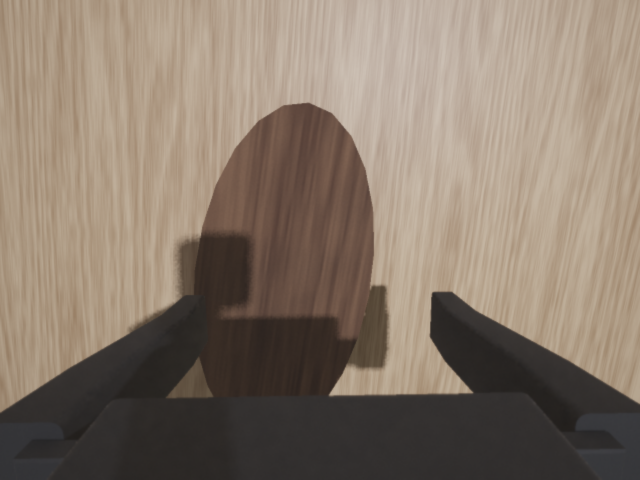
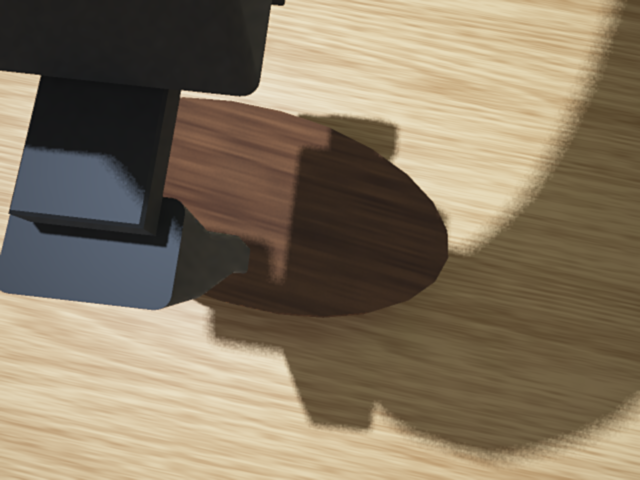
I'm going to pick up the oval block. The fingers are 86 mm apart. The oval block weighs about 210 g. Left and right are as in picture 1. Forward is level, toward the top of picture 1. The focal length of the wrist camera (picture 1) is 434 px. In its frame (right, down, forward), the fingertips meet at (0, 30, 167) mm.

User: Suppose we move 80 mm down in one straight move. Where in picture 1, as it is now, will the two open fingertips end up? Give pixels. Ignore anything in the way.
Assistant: (241, 265) and (394, 262)

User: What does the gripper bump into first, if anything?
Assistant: The oval block

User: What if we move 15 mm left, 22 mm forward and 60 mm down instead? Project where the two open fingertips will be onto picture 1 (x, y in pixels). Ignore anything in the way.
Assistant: (203, 233) and (372, 231)

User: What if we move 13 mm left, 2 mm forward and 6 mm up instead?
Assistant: (168, 319) and (400, 316)

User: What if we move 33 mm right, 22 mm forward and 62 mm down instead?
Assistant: (297, 232) and (464, 230)

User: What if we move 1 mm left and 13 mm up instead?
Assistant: (194, 332) and (436, 329)
